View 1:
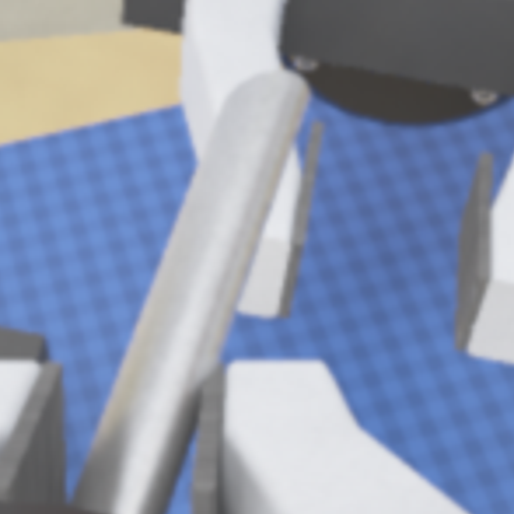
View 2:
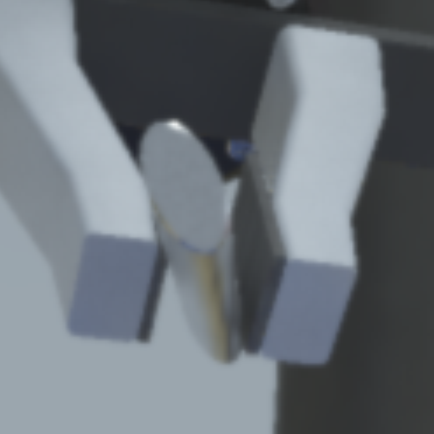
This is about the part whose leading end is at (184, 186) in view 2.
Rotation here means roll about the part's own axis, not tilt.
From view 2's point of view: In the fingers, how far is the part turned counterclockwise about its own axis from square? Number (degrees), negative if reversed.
29
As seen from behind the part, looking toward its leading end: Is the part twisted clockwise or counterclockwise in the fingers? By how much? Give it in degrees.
clockwise, 29 degrees
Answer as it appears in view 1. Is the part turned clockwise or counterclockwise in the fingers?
clockwise
